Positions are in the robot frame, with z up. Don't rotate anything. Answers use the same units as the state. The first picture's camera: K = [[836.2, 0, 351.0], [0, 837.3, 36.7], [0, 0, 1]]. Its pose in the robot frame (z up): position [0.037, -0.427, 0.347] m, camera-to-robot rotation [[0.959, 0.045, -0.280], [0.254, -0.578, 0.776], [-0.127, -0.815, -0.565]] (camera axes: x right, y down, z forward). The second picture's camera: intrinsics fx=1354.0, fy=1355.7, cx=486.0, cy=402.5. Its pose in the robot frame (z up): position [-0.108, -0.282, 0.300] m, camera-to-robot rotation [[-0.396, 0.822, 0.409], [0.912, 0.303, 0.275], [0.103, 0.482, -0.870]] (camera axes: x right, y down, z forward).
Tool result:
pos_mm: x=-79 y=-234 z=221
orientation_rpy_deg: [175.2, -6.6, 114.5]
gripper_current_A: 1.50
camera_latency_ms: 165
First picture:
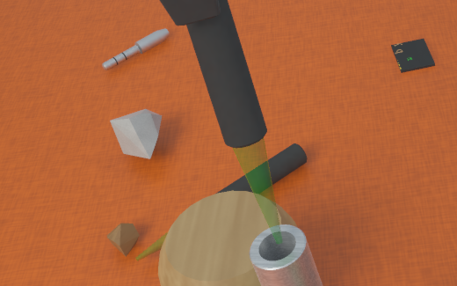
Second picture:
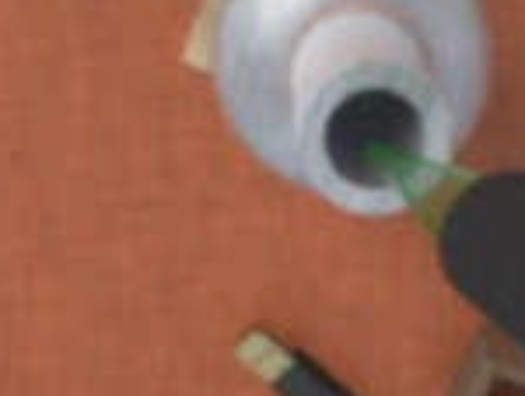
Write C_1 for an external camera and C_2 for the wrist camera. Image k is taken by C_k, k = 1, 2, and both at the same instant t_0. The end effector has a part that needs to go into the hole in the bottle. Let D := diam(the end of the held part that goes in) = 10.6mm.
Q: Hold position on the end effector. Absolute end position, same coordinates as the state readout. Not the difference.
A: x=-79 y=-234 z=221

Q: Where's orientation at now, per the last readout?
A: [175.2, -6.6, 114.5]

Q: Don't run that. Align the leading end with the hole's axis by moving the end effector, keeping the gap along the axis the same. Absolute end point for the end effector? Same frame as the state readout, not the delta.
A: x=-80 y=-234 z=221
